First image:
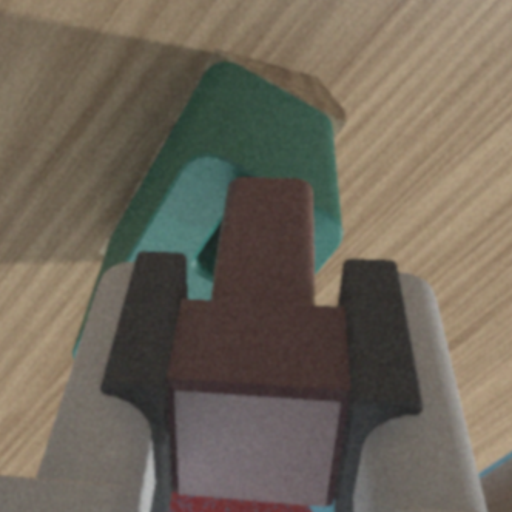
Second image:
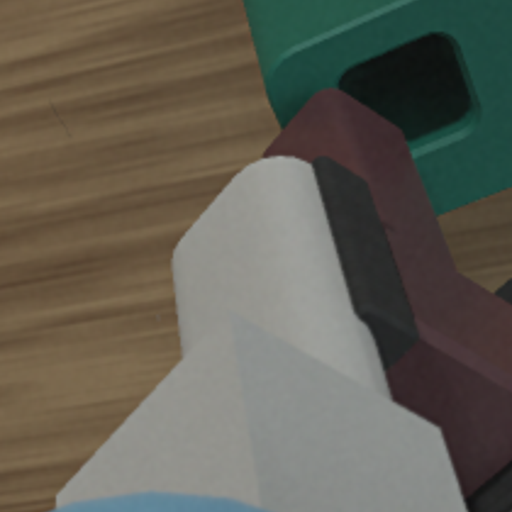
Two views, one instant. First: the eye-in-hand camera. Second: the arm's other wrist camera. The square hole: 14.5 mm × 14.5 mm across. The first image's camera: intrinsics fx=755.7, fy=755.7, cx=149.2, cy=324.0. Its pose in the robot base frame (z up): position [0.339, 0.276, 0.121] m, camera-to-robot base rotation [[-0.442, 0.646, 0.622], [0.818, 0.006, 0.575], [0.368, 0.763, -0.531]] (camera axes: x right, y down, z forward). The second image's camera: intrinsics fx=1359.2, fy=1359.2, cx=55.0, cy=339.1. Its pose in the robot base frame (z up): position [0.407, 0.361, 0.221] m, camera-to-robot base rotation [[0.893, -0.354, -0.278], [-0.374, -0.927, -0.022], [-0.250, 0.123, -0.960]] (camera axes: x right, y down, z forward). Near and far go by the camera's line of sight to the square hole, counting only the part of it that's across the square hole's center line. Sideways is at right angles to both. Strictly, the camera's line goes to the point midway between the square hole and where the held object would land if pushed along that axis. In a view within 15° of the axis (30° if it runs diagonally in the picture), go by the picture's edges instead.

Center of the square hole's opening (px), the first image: (243,257)
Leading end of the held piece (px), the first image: (268,215)
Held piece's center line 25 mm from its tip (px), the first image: (262,304)
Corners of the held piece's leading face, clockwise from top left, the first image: (226,176), (314,178), (307,252), (225,248)
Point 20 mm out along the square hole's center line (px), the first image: (237,327)
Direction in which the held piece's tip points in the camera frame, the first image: [0.15, -0.63, 0.76]
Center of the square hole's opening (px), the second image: (407,102)
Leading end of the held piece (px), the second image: (332,151)
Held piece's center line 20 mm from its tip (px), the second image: (360,241)
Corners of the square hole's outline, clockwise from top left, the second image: (332,79), (447,29), (481,125), (370,170)
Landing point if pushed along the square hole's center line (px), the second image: (330,145)
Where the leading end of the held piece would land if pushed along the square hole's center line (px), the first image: (268,210)
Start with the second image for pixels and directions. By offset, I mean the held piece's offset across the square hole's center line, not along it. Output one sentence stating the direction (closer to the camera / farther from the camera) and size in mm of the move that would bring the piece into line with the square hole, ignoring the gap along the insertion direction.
Move it 2 mm closer to the camera.
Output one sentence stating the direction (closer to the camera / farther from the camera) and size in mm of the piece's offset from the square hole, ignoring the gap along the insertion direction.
The piece is 2 mm farther from the camera.
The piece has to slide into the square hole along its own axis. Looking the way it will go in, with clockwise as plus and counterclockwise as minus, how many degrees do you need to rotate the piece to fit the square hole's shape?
+30°
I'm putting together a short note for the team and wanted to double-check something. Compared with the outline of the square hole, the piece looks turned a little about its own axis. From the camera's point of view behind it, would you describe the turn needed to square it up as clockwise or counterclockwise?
Clockwise
